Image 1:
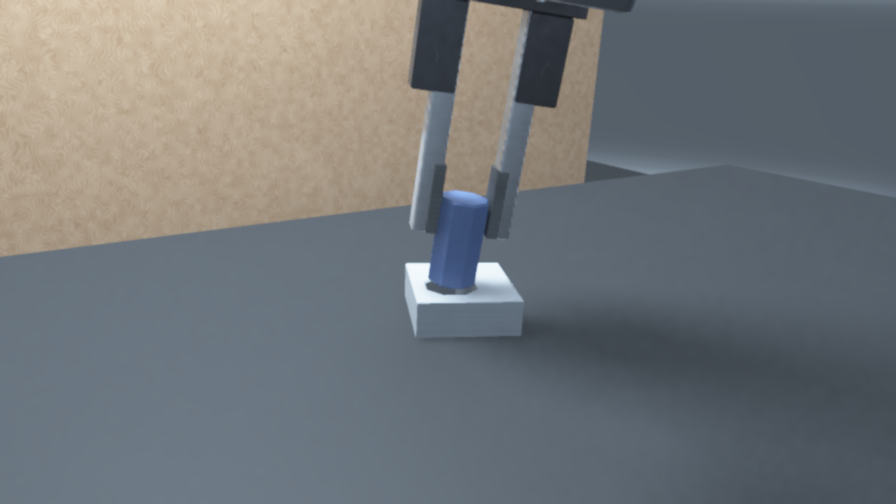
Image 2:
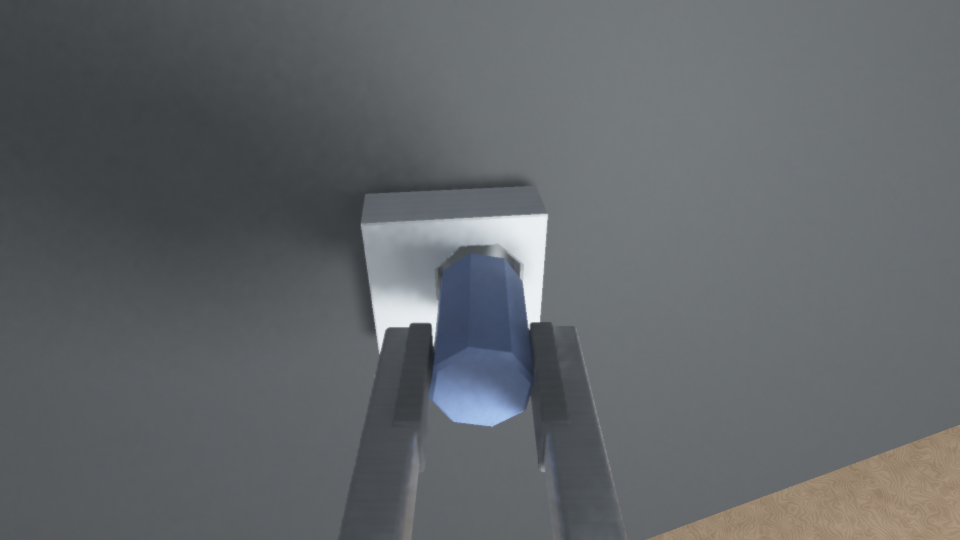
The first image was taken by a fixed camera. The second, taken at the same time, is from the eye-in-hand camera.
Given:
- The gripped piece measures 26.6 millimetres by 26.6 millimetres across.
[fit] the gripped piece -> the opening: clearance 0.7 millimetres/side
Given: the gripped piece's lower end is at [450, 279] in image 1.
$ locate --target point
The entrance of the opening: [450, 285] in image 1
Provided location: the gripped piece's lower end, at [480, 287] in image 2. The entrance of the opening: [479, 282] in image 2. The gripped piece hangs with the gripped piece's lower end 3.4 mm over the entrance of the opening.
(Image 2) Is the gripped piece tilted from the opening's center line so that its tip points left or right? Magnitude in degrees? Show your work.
Tip at [480, 287]
30 mm back along its center line: [480, 344]
If it were straight, that would be at [490, 348]
The difference has a component of 9.1 px left
At about 3.43 px/mm, that's 9.1 / 3.43 = 2.7 mm
Its rear end leans asin(2.7 / 30) = 5° that way, so its tip points right
Answer: Right, 5 degrees

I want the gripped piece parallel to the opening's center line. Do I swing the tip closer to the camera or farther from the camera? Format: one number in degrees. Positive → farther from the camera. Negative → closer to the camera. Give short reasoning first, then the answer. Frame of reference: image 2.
Tip at [480, 287]
30 mm back along its center line: [480, 344]
If it were straight, that would be at [490, 348]
The difference has a component of 4.9 px closer to the camera
At about 2.55 px/mm, that's 4.9 / 2.55 = 1.9 mm
Its rear end leans asin(1.9 / 30) = 4° that way, so its tip points farther from the camera
Answer: -4

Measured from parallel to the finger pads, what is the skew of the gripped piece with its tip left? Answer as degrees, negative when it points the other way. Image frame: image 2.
0
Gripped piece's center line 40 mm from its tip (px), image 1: [462, 213]
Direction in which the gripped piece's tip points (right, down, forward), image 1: [-0.15, 0.93, 0.34]
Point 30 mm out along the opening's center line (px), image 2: [489, 340]
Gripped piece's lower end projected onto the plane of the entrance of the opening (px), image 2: [479, 281]
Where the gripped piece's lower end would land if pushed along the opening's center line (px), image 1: [450, 285]
